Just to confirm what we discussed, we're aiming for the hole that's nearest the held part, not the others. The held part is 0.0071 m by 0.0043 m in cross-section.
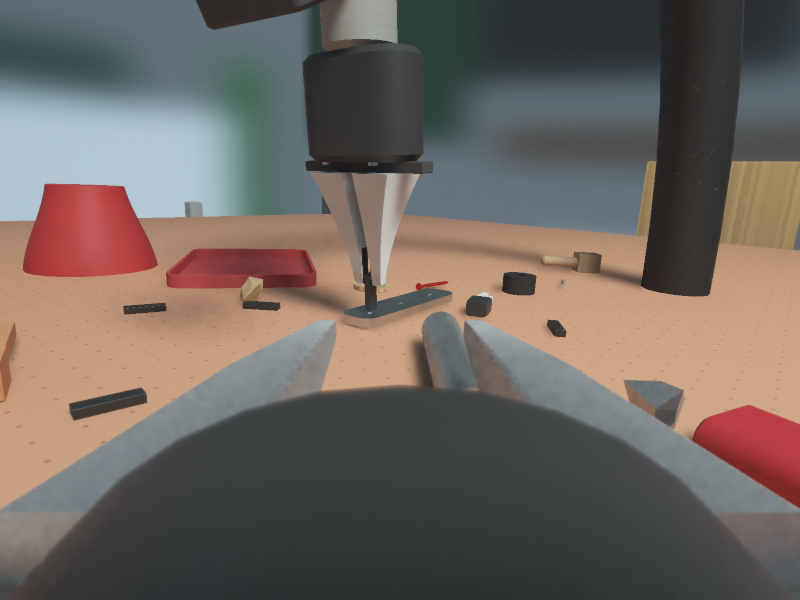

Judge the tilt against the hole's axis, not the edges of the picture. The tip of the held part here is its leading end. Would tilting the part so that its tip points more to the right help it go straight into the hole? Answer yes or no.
no

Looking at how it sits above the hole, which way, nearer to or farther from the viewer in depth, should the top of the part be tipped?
Away from the viewer

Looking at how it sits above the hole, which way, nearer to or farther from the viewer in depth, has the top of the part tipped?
Toward the viewer

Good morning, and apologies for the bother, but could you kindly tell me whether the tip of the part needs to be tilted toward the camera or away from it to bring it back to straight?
Toward

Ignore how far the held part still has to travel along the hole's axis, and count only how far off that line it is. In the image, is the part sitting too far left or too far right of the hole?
Right

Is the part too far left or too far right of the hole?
right

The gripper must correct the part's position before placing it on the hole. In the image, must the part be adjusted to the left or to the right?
To the left
